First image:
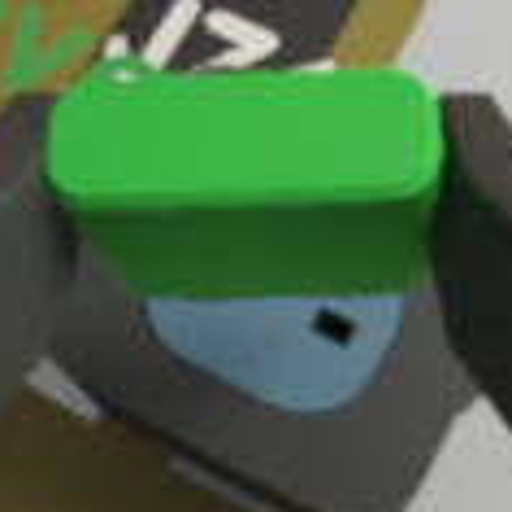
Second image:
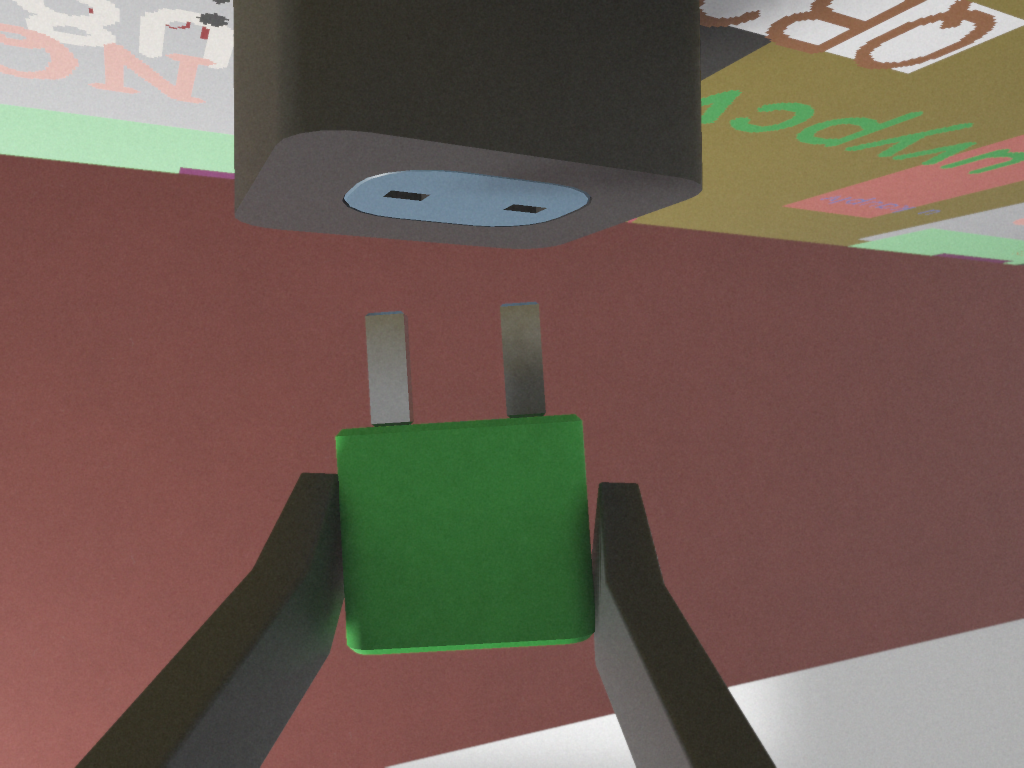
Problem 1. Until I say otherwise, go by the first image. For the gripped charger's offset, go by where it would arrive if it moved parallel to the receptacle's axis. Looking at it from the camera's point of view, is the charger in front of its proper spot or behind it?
front
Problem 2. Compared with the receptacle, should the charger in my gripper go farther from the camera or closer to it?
It should go farther from the camera.
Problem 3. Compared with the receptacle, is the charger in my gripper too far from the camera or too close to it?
It's too close to the camera.
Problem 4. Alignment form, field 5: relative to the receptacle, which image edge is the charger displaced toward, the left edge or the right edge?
Right edge
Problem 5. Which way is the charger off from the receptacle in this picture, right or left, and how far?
Right, 1.7 mm
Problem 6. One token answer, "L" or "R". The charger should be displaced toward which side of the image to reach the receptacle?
L
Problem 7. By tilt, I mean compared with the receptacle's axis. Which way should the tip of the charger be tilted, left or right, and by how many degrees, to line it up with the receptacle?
Left, 3 degrees
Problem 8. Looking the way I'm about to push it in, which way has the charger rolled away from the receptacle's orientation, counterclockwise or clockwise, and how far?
Counterclockwise, 29°.
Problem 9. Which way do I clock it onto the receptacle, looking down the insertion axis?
Clockwise
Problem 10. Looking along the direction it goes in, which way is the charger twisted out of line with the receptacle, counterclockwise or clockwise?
It's twisted 29° counterclockwise out of line.
